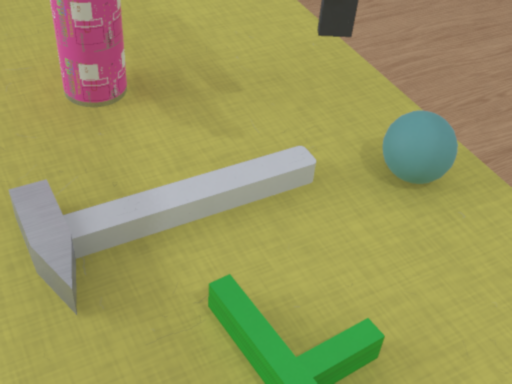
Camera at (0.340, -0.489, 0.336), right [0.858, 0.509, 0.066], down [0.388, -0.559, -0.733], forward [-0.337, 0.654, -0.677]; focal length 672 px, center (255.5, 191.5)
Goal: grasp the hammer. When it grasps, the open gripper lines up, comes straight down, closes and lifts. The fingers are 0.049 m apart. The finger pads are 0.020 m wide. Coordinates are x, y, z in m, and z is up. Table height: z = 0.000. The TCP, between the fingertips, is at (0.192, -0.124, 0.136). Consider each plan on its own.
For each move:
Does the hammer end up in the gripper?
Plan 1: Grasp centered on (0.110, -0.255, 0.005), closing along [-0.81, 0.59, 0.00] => Yes
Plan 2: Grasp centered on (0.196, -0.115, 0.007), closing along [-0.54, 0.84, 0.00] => No
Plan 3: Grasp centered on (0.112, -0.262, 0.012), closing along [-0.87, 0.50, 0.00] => Yes
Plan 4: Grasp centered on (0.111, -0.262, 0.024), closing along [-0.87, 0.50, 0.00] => No
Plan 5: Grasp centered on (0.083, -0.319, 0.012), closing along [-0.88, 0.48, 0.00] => No
